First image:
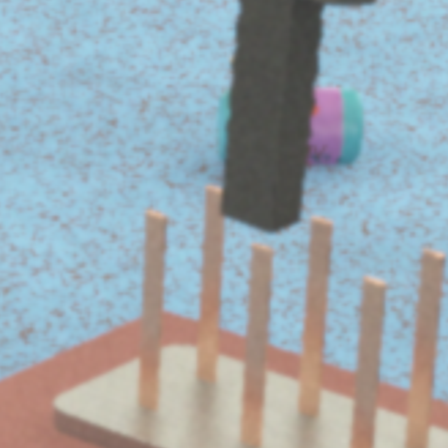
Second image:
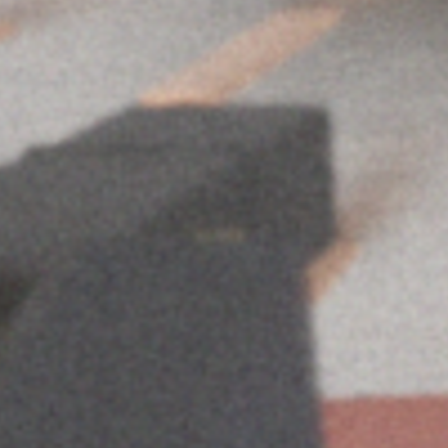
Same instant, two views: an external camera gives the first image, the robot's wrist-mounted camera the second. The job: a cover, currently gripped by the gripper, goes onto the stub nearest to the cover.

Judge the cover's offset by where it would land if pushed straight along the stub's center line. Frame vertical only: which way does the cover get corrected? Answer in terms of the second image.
Toward the top
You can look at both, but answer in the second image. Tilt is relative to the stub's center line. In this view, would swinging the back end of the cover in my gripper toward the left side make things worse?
Yes
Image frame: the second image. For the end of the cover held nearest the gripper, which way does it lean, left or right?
left
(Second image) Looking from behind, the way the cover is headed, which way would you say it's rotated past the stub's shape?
Clockwise.
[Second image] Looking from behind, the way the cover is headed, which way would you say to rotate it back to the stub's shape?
Counterclockwise.
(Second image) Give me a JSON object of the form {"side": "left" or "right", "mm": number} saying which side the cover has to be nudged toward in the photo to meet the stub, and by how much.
{"side": "left", "mm": 5}
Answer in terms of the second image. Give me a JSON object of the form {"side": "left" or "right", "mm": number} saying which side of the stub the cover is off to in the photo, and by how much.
{"side": "right", "mm": 5}
